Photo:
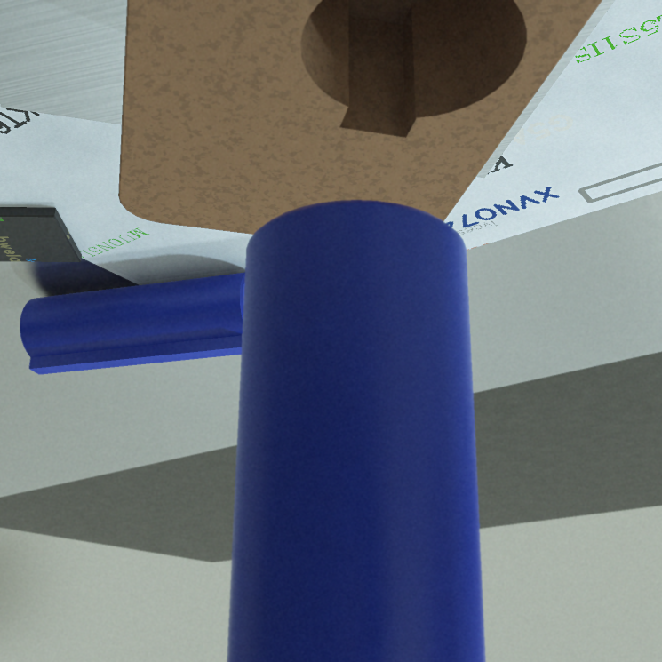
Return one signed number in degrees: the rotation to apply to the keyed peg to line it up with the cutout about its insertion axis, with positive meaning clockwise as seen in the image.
15.1
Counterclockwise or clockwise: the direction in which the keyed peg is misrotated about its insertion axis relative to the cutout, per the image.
counterclockwise
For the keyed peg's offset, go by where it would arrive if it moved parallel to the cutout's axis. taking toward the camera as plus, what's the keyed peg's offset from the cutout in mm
+0.7 mm
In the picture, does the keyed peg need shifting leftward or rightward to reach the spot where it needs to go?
It needs shifting rightward.
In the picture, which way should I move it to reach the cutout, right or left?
right
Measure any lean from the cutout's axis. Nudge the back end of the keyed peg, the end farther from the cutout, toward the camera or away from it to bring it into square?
Toward the camera
